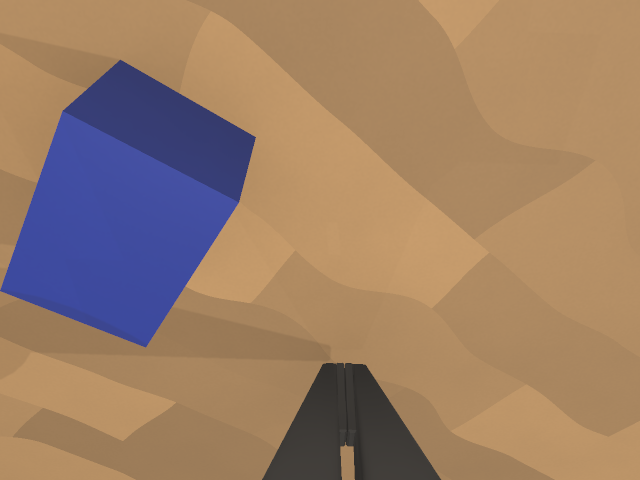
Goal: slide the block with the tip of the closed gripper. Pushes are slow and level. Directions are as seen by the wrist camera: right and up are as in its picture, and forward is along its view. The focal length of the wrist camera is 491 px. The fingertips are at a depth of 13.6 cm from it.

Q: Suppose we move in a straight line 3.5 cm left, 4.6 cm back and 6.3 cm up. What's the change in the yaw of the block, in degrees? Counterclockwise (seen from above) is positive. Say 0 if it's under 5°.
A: 43

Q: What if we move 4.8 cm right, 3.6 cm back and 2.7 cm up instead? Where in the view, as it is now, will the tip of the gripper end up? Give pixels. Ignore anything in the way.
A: (584, 285)

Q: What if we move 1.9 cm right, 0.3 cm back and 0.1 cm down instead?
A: (413, 375)

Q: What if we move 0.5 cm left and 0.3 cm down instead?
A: (324, 381)
